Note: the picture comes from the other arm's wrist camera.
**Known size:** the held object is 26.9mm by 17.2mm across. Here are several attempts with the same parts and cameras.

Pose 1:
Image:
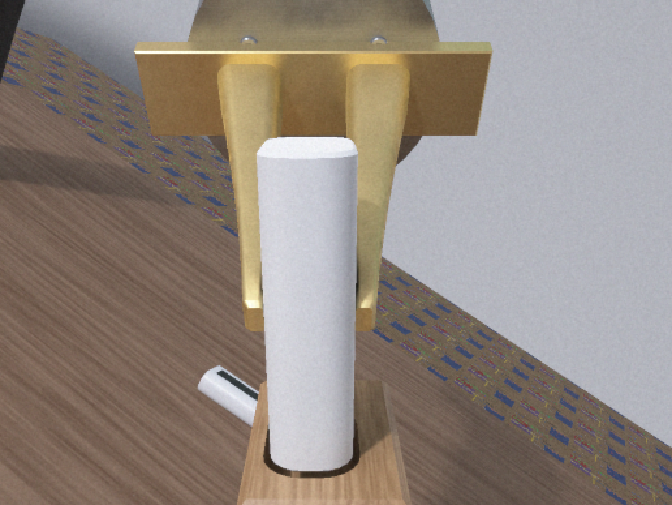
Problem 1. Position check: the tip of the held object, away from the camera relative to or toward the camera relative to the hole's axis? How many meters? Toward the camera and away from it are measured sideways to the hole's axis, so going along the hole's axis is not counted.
0.0005 m toward
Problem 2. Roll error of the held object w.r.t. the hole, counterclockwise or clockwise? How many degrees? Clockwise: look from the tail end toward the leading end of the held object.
0.0°
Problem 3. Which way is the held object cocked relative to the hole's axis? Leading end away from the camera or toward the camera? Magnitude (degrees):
0.1° toward
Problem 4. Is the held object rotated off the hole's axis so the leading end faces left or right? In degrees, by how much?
0.3° right
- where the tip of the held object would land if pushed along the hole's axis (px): [312, 440]
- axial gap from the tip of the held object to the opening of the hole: 0.0002 m

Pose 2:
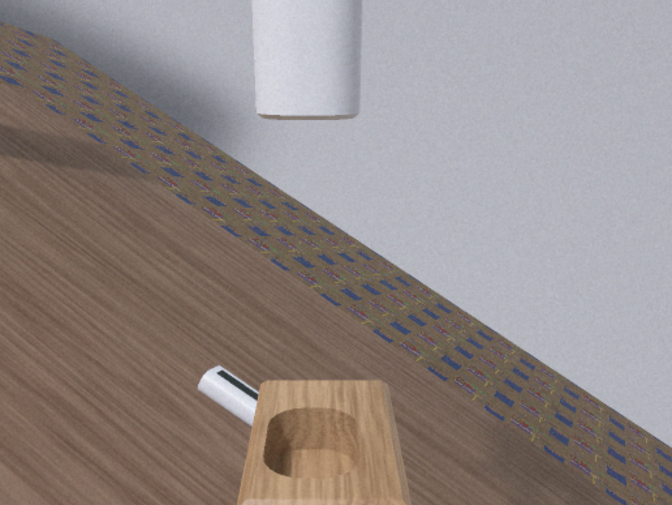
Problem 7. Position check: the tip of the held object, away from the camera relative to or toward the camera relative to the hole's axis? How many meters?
0.0000 m
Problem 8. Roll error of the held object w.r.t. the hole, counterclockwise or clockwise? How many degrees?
0.0°
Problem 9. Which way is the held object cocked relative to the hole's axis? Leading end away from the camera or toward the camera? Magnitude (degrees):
0.0°
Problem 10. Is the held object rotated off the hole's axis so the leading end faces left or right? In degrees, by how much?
0.0°
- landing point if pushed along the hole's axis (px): [312, 439]
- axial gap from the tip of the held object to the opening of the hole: 0.0656 m
